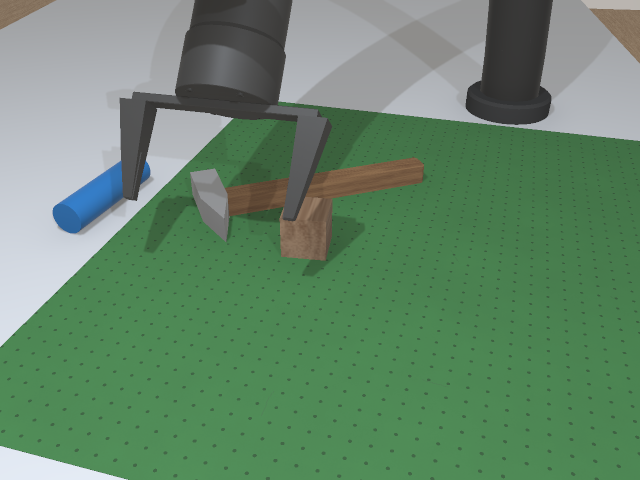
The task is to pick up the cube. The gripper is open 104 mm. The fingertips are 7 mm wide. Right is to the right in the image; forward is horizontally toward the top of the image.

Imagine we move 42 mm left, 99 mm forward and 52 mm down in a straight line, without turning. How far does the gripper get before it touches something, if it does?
About 96 mm
